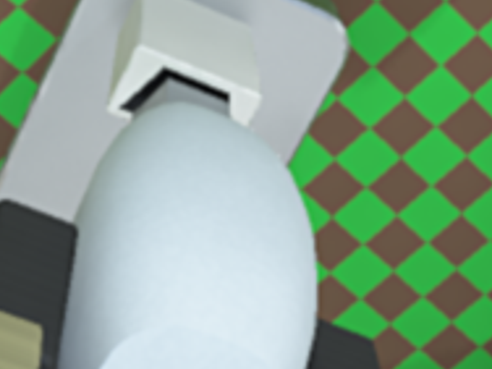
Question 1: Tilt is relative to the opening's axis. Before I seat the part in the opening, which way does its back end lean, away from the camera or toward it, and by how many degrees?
Toward the camera, by 8 degrees.

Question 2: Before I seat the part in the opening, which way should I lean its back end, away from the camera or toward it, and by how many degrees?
Away from the camera, by 8 degrees.

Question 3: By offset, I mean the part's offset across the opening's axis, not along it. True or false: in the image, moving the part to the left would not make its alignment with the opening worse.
True

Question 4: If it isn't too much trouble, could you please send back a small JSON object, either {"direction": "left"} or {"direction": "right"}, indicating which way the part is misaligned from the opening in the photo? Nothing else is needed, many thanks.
{"direction": "right"}

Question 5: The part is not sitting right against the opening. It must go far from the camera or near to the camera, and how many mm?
Far from the camera, by 1.9 mm.
